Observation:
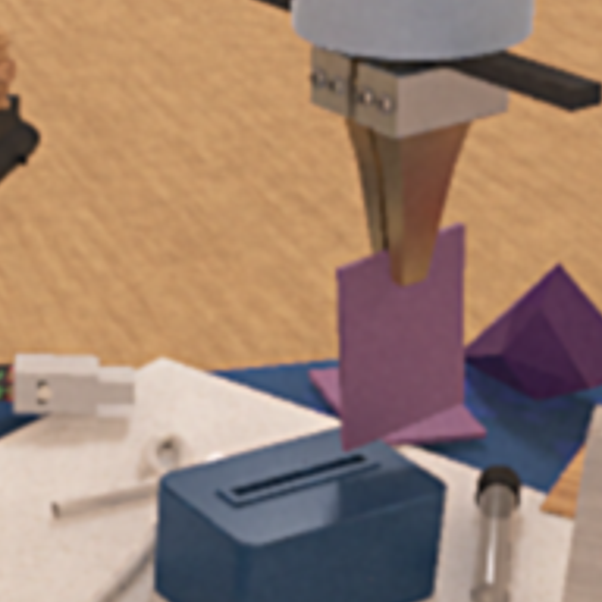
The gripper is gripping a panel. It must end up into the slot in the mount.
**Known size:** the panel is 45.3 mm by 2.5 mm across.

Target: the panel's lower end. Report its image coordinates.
(403, 426)
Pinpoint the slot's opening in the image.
(299, 474)
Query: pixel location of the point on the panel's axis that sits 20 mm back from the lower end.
(402, 368)
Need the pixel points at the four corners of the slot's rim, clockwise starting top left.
(229, 489), (358, 453), (368, 460), (238, 496)
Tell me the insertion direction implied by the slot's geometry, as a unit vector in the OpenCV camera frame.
[-0.04, 0.89, 0.46]
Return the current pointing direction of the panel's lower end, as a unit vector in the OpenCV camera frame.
[0.07, 0.85, 0.52]
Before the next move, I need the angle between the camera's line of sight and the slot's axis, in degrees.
62
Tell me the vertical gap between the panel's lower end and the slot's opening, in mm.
8
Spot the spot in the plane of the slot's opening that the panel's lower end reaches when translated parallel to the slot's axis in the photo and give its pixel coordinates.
(400, 448)
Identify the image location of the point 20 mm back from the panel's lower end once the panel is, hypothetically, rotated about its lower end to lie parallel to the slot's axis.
(410, 365)
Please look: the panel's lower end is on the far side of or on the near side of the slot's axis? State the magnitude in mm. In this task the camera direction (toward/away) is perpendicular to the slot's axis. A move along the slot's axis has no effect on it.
23 mm to the far side
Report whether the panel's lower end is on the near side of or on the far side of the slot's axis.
Far side
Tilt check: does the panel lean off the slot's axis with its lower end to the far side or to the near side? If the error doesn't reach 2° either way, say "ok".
Far side
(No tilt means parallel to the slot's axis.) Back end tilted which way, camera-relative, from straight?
Toward the camera.
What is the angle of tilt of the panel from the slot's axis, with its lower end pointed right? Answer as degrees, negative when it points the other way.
6
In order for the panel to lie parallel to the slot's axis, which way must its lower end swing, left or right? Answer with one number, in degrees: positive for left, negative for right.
6
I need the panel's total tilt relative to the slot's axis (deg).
8
